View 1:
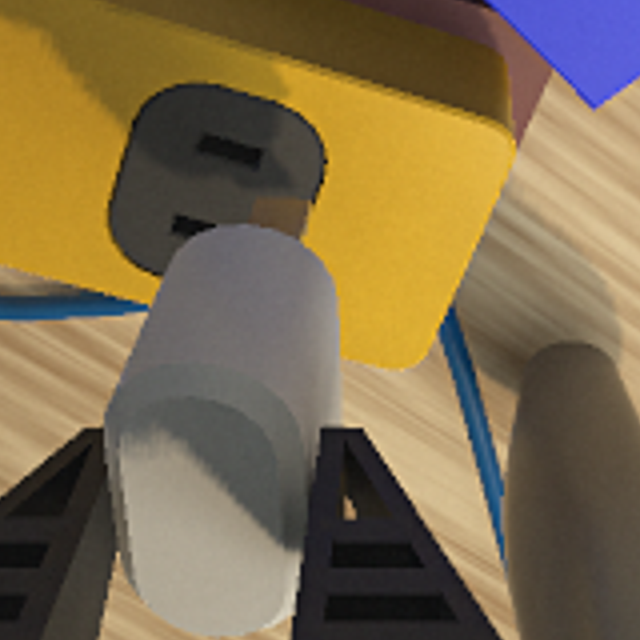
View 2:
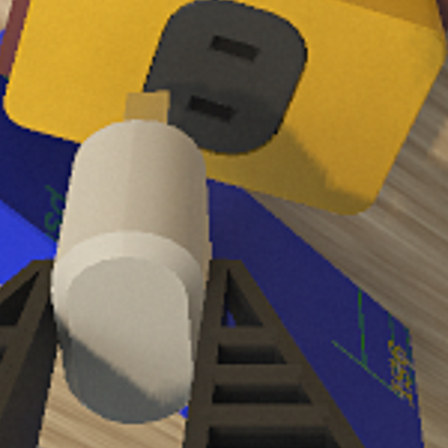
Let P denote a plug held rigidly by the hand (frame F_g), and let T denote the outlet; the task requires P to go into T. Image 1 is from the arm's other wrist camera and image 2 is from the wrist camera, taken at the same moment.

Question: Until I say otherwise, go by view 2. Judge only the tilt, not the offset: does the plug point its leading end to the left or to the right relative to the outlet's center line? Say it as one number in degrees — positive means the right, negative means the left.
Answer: -4.6
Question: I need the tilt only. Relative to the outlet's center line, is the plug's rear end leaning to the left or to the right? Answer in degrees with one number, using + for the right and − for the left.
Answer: 4.6
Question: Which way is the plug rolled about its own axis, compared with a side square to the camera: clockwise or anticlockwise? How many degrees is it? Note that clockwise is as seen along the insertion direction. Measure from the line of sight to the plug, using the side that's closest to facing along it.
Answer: Anticlockwise, 7.9 deg
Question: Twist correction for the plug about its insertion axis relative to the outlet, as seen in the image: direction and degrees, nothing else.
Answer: clockwise 19.5°
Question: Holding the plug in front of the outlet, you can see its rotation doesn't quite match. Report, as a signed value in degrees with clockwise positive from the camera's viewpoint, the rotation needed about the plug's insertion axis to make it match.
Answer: +19.5 degrees
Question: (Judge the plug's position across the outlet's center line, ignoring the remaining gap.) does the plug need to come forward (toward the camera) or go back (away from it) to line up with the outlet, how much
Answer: forward, 2 mm
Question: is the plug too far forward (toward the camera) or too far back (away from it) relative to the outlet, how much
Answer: too far back, 2 mm
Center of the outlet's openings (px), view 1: (215, 192)
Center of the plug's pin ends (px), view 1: (287, 248)
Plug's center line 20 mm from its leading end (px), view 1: (251, 368)
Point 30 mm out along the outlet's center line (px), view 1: (169, 364)
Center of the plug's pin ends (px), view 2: (151, 128)
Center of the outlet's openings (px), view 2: (223, 80)
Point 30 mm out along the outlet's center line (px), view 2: (207, 208)
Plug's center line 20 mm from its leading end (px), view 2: (142, 223)
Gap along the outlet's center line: 12 mm
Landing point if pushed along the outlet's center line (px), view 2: (161, 83)
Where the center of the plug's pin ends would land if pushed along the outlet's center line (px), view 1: (297, 188)
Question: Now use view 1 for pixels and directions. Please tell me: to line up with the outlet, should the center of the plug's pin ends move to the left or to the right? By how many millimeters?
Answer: Left, 10 mm
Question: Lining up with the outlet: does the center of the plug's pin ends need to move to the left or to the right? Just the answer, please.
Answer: Left
